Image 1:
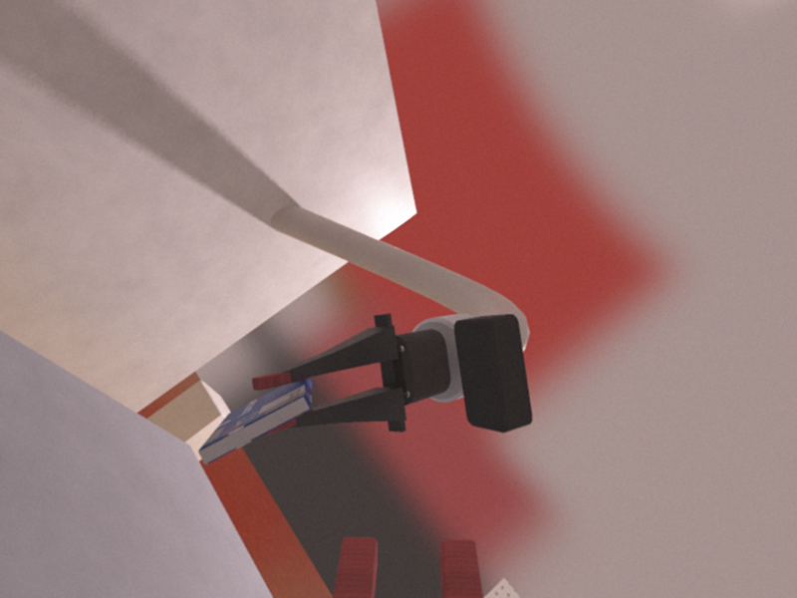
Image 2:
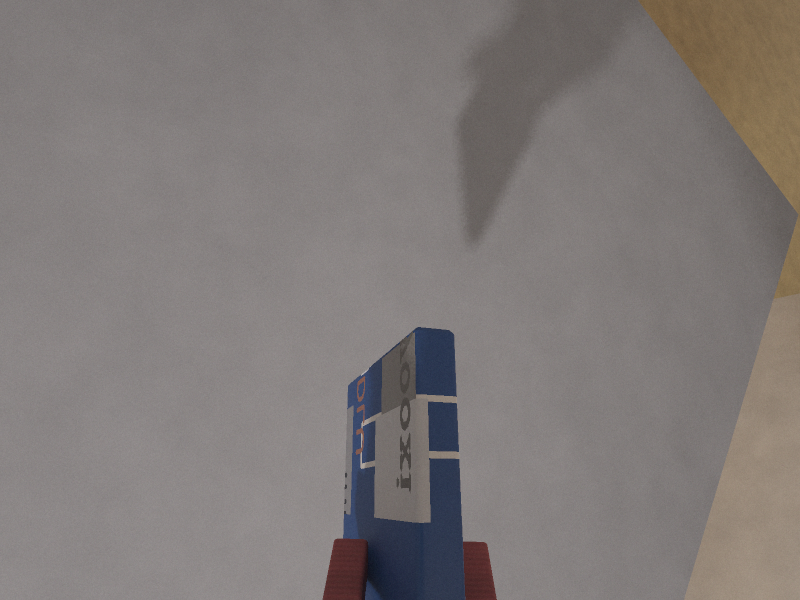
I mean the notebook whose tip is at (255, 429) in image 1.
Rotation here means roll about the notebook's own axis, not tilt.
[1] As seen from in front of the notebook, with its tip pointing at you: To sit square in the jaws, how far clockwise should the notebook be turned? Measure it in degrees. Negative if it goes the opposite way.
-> 19
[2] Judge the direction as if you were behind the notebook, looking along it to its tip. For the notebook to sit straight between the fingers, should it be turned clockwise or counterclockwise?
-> counterclockwise
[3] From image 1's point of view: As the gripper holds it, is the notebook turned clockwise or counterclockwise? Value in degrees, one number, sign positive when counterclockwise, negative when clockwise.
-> 19
